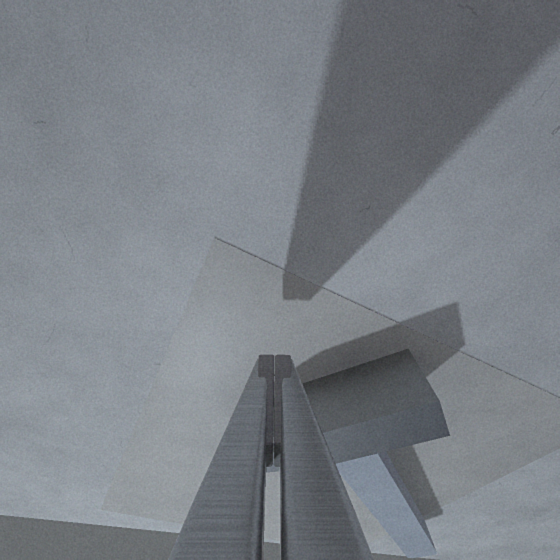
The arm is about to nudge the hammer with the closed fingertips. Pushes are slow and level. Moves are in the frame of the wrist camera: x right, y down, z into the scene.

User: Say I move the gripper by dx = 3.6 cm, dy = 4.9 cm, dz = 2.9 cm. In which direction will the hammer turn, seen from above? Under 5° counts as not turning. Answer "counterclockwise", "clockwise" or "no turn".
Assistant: no turn

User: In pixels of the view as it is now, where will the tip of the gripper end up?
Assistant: [344, 440]

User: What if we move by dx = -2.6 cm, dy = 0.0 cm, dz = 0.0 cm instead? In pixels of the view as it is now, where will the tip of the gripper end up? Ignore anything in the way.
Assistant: [210, 365]

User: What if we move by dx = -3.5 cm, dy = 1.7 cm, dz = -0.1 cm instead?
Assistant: [188, 408]
